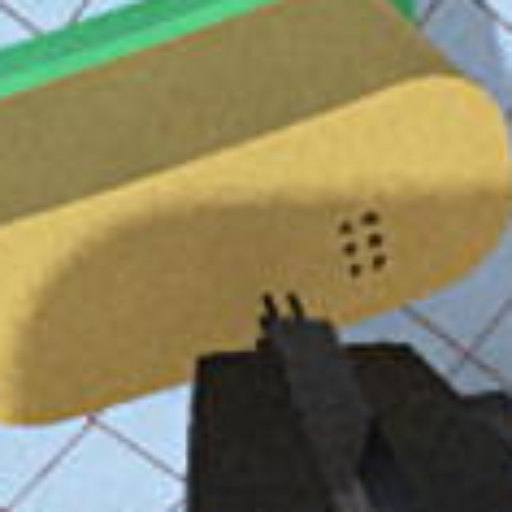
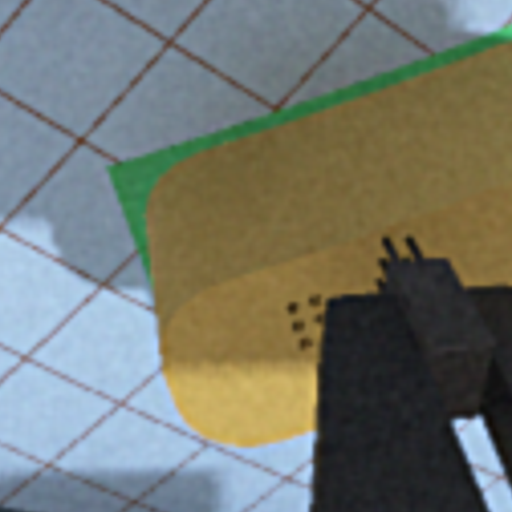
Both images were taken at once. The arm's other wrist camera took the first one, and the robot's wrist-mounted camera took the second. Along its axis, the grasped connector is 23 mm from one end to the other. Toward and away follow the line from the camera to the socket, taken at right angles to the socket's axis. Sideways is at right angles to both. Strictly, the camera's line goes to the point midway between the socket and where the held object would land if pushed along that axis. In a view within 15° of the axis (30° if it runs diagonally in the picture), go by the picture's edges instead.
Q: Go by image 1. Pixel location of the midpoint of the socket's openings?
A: (363, 245)

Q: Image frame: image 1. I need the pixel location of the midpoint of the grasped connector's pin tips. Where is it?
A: (275, 319)

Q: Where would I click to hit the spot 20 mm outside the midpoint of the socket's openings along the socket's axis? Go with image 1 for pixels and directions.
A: (430, 354)

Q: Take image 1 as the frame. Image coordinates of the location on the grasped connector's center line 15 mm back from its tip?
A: (309, 405)

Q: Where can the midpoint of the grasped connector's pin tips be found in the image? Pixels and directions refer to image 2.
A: (394, 260)

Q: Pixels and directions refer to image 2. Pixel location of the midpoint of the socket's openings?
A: (311, 322)

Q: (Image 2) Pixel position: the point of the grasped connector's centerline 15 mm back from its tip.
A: (433, 338)

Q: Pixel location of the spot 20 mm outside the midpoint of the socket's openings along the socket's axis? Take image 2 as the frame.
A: (345, 438)

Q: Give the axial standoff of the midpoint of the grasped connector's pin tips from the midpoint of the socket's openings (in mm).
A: 0

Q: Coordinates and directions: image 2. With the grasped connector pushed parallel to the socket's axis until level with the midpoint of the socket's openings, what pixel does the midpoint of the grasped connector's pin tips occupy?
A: (393, 259)

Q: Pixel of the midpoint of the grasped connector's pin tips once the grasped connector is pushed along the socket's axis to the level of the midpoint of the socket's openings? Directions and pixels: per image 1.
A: (275, 317)

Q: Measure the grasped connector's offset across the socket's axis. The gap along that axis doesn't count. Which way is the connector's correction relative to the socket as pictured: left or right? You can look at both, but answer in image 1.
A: Right

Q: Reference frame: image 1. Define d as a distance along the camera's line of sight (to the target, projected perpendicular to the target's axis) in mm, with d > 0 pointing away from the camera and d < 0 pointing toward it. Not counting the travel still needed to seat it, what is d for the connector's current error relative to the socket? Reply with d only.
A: 2

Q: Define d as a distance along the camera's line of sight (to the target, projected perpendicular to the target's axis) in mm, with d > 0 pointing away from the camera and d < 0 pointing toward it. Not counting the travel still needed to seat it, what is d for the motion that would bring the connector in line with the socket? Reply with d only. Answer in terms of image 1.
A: -2

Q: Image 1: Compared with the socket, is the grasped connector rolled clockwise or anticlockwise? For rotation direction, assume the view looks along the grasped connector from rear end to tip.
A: clockwise

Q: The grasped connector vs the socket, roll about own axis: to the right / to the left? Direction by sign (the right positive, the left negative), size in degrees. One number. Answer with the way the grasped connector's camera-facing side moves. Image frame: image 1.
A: 20
